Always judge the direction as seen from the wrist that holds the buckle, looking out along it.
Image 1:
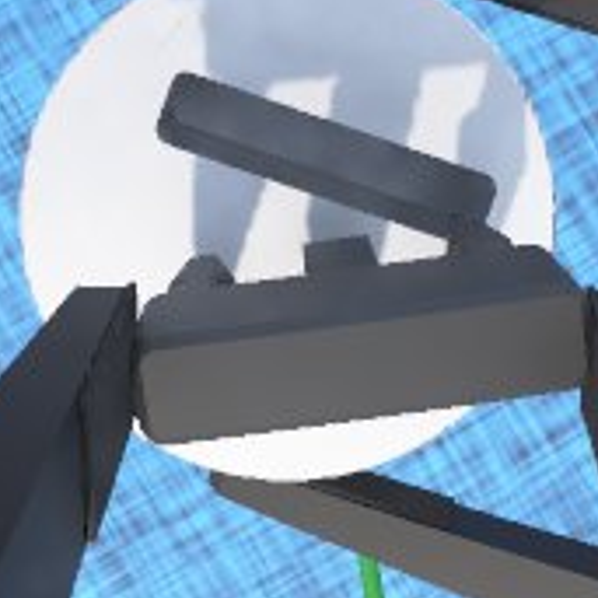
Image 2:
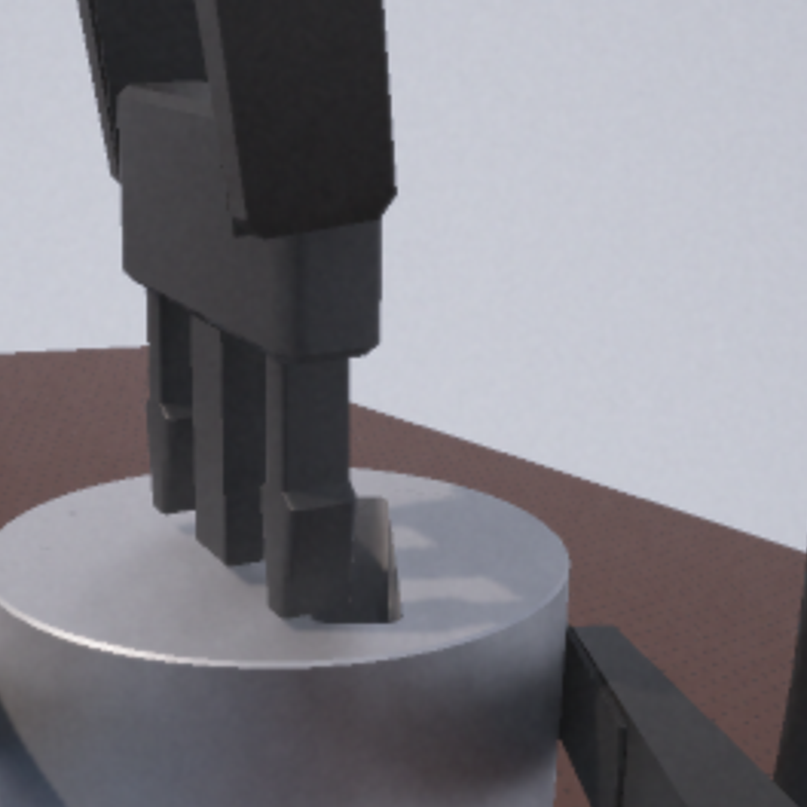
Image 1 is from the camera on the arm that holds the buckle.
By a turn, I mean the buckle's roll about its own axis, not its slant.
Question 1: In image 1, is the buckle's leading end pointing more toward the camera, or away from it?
away
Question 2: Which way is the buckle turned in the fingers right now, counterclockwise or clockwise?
counterclockwise
